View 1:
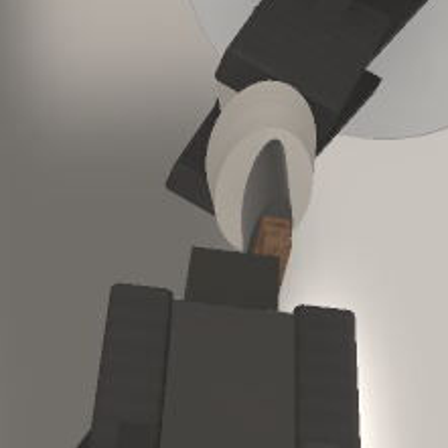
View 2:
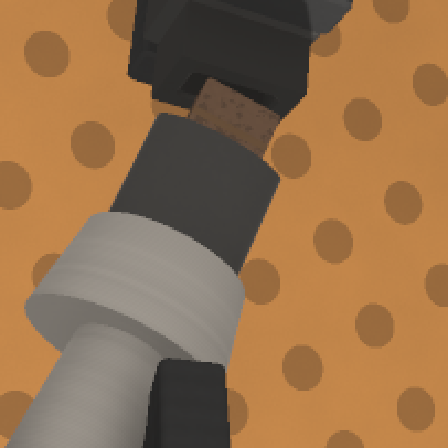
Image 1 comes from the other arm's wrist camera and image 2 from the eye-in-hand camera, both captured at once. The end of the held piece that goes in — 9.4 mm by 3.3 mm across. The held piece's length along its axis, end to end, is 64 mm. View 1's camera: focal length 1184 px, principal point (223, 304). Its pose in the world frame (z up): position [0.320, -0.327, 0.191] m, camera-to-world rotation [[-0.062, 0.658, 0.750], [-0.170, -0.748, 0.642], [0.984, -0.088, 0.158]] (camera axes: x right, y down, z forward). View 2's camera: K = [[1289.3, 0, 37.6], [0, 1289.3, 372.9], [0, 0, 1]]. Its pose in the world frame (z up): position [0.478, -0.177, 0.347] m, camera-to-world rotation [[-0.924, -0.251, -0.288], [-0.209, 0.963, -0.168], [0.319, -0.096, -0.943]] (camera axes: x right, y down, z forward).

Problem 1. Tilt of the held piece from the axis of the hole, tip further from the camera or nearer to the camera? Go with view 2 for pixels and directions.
Further
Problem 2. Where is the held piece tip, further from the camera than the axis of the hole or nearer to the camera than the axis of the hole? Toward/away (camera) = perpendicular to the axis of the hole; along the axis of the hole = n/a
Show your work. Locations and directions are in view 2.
View 2: tip at (240, 103), hole at (227, 96)
View 1: tip at (269, 279), hole at (226, 298)
Let g be the gap along the axis, d the offset away from view 2's camera, and s the offset to the right in view 2
s ≈ 1.5 mm
In view 2 it looks 0.7 mm out along the axis: 0.83 g + 0.56 d = 0.7
In view 1 it looks 4.9 mm across the axis (right is positive): -0.89 d + 0.46 s = 4.9
Solving: g = 4.0 mm, d = -4.7 mm
Answer: Nearer
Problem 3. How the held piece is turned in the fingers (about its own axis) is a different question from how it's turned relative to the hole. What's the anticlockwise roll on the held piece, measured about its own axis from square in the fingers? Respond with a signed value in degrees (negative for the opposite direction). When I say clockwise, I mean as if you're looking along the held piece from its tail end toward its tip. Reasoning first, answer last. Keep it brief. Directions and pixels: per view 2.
Across its tip, its midline runs from (205, 85) to (274, 122)
Square in the fingers, that would run from (204, 88) to (276, 119)
So it's rolled about 9° clockwise
Answer: -9
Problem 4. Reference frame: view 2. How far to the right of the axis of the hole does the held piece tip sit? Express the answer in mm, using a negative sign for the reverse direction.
1.5
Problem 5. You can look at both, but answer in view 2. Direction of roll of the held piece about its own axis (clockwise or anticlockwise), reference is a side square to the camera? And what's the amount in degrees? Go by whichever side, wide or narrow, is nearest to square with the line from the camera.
6 degrees clockwise
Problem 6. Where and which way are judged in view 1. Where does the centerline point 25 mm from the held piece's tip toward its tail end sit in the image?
(263, 186)
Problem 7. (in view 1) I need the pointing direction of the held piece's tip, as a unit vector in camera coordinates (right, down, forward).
[0.00, 0.52, -0.85]
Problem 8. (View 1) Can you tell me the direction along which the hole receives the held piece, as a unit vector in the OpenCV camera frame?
[-0.04, 0.75, -0.66]
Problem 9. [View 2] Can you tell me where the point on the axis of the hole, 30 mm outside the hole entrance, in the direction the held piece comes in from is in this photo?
(204, 324)
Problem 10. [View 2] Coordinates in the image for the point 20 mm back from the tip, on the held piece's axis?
(176, 238)
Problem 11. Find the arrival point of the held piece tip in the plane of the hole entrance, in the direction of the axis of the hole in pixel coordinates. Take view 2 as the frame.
(243, 73)
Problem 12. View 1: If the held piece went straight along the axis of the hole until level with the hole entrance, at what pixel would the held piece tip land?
(268, 306)
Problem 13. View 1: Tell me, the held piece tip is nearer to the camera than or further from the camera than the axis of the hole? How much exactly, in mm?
1.0 mm further
